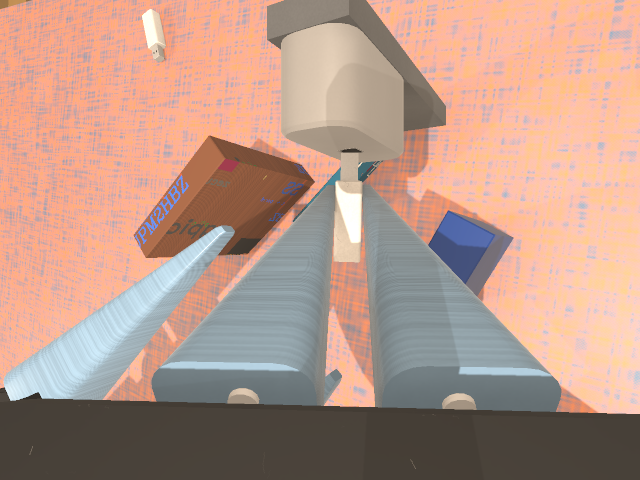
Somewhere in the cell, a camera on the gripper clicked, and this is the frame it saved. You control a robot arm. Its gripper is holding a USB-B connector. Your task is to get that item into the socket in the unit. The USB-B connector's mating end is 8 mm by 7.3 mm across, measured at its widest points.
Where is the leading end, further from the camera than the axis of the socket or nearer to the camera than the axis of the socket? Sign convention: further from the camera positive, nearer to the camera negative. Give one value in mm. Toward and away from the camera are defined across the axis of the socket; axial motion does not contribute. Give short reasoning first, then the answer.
Leading end at [349, 153], socket at [350, 151]
Gap along the axis ≈ 1.3 mm
Pushed straight in, it lands at [349, 150]
Its miss has a component of 0.3 px nearer to the camera
Scale that way ≈ 0.53 px/mm
Offset = 0.3 / 0.53 = 0.6 mm
Answer: -0.6
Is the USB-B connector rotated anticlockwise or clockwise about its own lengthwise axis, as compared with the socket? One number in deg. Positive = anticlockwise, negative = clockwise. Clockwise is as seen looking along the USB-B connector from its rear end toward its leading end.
-25
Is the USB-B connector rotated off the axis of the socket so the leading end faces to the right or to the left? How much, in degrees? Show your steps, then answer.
Leading end at [349, 153]
30 mm back along its center line: [347, 223]
If it were straight, that would be at [350, 223]
The difference has a component of 2.2 px to the left
At about 2.33 px/mm, that's 2.2 / 2.33 = 0.9 mm
Its rear end leans asin(0.9 / 30) = 2° that way, so its leading end points to the right
Answer: Right, 2°
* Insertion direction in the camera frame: [0.00, -1.00, 0.01]
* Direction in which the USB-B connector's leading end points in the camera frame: [0.03, -1.00, -0.05]
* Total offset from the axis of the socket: 0.6 mm
